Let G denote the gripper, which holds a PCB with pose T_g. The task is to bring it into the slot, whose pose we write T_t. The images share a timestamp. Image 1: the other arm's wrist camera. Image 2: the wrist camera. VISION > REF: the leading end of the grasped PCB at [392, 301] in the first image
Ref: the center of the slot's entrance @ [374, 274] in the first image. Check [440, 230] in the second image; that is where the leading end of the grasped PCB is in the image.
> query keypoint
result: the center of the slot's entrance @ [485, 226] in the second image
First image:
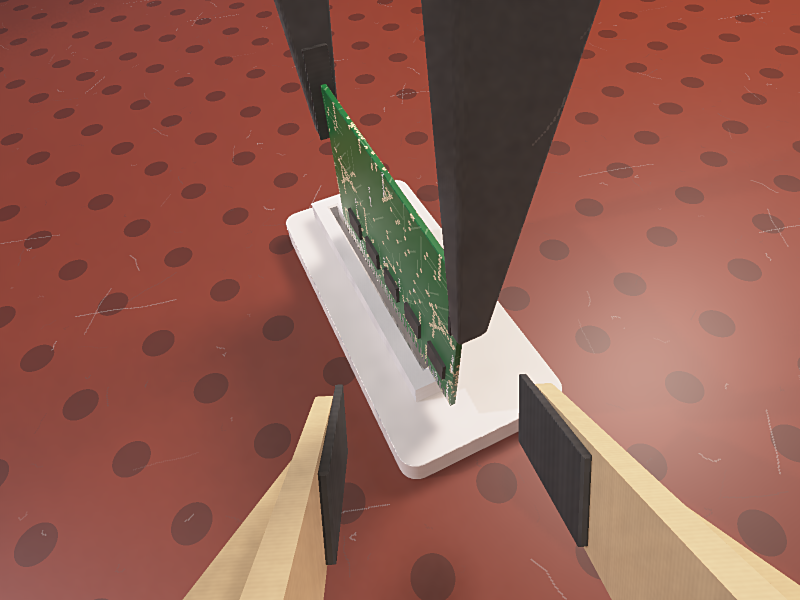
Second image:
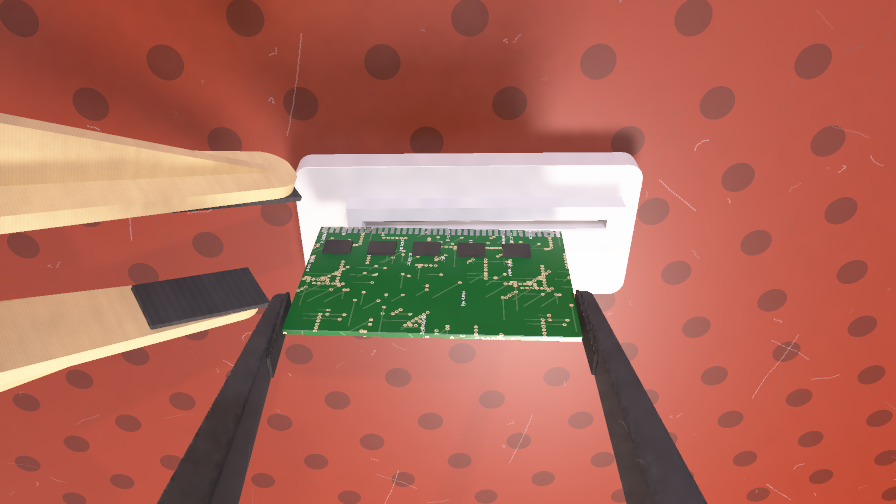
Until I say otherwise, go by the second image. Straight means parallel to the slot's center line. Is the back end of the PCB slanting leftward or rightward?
It slants leftward.
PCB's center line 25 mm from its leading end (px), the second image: [436, 274]
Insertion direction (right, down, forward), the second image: [-0.01, -0.56, 0.83]
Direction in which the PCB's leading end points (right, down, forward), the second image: [0.04, -0.56, 0.83]
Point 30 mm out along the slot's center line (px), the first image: [364, 206]
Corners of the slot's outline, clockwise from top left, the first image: [329, 207], [337, 204], [433, 363], [423, 367]
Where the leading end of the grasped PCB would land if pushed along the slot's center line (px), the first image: [393, 305]
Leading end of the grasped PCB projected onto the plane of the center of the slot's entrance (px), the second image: [440, 226]
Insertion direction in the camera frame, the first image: [0.06, 0.63, 0.78]
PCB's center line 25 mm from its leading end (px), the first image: [388, 248]
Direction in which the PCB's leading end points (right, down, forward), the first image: [0.04, 0.59, 0.81]
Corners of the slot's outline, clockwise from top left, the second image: [364, 223], [606, 221], [605, 229], [365, 231]
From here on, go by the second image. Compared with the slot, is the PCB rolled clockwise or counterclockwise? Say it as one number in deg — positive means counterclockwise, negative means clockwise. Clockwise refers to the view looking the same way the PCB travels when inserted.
0
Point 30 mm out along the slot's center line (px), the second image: [492, 278]
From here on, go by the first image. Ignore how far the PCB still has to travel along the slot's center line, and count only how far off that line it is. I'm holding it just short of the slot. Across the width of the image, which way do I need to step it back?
To the left.
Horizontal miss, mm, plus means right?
4.8 mm
